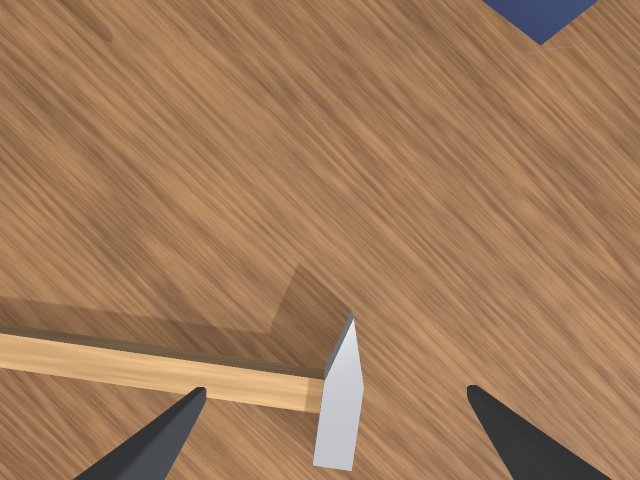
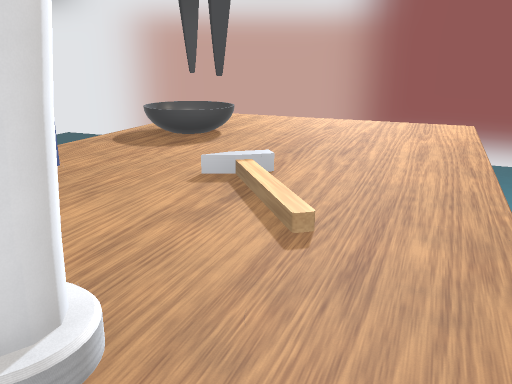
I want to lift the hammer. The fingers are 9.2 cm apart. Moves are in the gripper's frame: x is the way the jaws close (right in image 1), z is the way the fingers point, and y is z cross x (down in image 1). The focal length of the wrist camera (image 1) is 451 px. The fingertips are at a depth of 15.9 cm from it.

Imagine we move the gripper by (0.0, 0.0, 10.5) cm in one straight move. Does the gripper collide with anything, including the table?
No.

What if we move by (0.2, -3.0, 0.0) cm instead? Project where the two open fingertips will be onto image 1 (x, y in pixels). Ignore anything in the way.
(209, 310) and (473, 307)

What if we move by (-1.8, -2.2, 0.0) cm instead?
(154, 333) and (415, 330)
